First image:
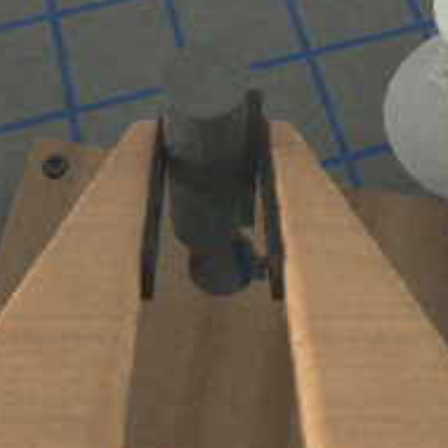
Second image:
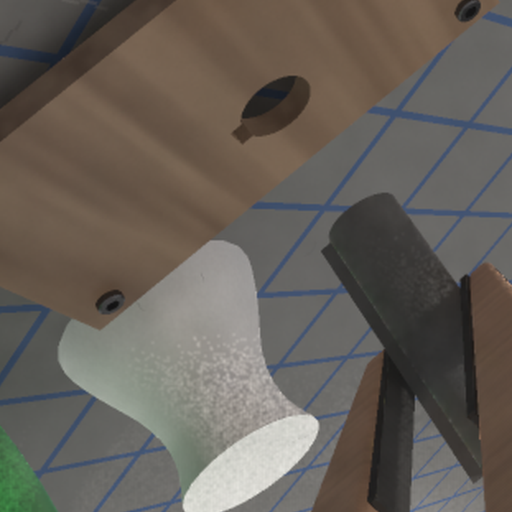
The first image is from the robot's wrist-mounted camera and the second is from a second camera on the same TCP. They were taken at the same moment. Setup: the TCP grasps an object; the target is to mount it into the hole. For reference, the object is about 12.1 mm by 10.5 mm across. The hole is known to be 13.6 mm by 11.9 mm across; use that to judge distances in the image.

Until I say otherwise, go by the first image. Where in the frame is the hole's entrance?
(222, 261)

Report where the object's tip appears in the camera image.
(206, 218)

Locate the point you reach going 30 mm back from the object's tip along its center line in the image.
(205, 109)

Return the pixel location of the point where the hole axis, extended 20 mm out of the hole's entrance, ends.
(215, 209)

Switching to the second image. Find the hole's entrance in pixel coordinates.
(276, 106)

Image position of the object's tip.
(362, 219)

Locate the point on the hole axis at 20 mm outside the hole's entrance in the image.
(348, 199)

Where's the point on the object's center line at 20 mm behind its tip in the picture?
(444, 337)

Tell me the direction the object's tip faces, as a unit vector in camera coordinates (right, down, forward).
[-0.54, -0.71, 0.45]

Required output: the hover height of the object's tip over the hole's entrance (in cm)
2.61 cm

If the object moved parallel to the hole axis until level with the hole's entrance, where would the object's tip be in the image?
(264, 93)

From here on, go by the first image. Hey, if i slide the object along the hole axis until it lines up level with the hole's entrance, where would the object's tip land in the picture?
(216, 287)

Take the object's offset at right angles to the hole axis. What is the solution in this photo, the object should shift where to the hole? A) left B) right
B

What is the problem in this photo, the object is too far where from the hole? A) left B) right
A

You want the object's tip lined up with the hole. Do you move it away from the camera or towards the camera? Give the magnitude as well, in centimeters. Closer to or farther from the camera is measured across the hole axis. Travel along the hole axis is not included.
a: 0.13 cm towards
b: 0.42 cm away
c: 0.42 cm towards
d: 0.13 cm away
b

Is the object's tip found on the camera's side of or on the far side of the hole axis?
Camera's side

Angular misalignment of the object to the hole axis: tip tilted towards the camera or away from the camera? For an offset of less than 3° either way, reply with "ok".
ok

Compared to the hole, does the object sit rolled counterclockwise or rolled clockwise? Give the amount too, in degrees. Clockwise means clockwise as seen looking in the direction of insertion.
Counterclockwise, 12°

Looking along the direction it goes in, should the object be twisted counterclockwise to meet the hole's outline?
No.

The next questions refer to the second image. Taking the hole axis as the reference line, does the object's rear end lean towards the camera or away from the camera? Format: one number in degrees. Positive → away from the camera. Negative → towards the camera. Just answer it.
2

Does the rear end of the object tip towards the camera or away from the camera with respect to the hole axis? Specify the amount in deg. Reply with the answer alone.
Away, 2°
